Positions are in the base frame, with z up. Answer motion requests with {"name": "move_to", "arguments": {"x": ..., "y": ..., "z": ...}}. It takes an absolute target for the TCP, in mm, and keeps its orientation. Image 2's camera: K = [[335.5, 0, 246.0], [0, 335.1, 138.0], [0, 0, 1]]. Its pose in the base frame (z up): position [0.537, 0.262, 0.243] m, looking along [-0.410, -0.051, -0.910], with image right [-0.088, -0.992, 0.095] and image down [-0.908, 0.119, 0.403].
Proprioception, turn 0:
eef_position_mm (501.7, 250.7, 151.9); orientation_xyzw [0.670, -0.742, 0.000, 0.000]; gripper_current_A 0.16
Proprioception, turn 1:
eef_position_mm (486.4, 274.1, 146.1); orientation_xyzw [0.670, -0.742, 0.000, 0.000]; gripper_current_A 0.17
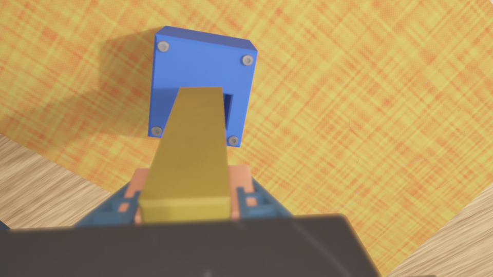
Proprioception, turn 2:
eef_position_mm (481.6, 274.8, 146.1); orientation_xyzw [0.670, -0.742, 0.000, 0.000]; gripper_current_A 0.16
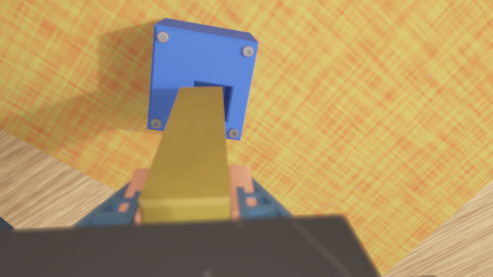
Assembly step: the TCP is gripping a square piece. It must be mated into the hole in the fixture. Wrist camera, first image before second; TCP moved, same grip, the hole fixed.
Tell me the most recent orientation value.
[0.670, -0.742, 0.000, 0.000]

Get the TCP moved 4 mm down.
{"name": "move_to", "arguments": {"x": 481.6, "y": 274.8, "z": 142.1}}

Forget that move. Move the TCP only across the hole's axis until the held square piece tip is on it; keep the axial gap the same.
{"name": "move_to", "arguments": {"x": 476.2, "y": 271.1, "z": 146.1}}
